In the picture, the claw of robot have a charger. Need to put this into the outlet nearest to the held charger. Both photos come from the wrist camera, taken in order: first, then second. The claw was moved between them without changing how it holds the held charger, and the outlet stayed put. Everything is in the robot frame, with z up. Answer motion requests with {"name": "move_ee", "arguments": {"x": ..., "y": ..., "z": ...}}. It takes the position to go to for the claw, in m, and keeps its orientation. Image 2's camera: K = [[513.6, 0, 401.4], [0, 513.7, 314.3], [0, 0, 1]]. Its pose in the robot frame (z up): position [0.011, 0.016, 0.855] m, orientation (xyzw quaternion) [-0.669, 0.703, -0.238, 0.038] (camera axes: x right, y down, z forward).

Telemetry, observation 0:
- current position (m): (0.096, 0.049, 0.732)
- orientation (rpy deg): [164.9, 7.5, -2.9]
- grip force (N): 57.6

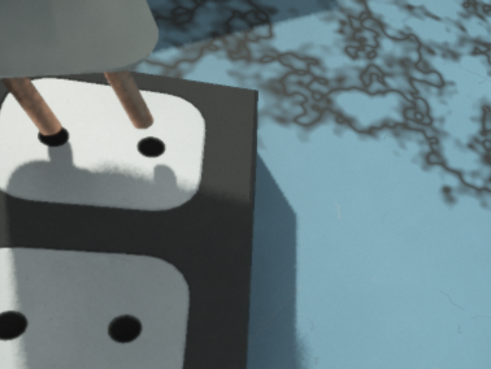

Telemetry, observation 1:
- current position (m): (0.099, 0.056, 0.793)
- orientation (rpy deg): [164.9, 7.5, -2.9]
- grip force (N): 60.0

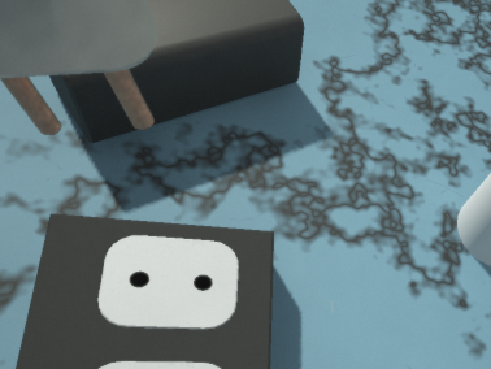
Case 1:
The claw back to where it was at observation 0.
{"name": "move_ee", "arguments": {"x": 0.096, "y": 0.049, "z": 0.732}}

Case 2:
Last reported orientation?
[164.9, 7.5, -2.9]
